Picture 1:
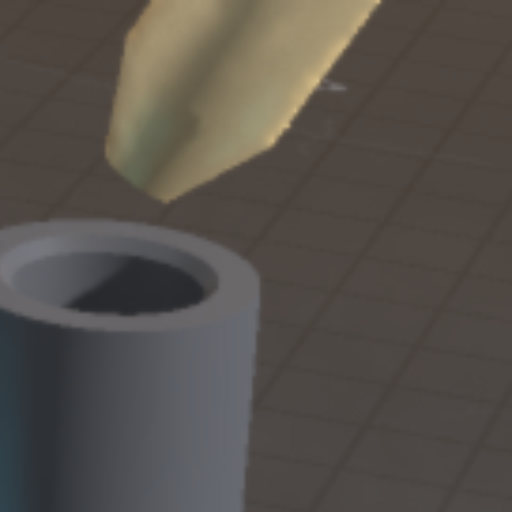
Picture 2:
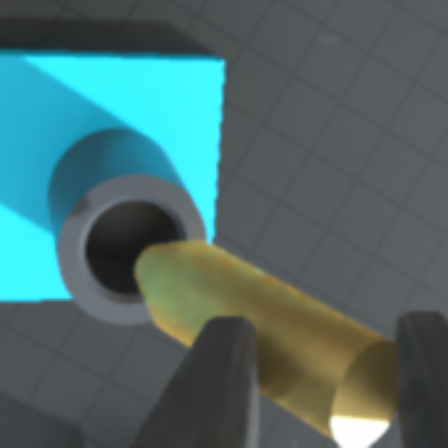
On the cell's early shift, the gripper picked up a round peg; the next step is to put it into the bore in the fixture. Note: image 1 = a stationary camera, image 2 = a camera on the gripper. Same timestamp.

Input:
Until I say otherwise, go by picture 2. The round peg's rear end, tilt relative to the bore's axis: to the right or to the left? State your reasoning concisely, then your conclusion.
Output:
Tip at (151, 265)
30 mm back along its center line: (291, 348)
If it were straight, that would be at (181, 344)
The difference has a component of 104.3 px to the right
At about 7.9 px/mm, that's 104.3 / 7.9 = 13.2 mm
Its rear end leans asin(13.2 / 30) = 26° that way, so its tip points to the left
=> Right
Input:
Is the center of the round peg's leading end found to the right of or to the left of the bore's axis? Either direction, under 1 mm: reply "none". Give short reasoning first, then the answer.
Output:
Tip at (151, 265), bore at (133, 249)
Gap along the axis ≈ 7.8 mm
Pushed straight in, it lands at (145, 248)
Its miss has a component of 11.5 px to the right
Scale that way ≈ 6.64 px/mm
Offset = 11.5 / 6.64 = 1.7 mm
=> Right
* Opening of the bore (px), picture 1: (108, 273)
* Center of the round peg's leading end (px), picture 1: (137, 175)
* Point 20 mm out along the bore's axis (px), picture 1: (125, 19)
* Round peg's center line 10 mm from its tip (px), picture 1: (214, 70)
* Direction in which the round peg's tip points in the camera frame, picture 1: [-0.59, 0.73, 0.35]
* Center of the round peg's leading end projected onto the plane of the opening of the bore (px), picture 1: (131, 272)
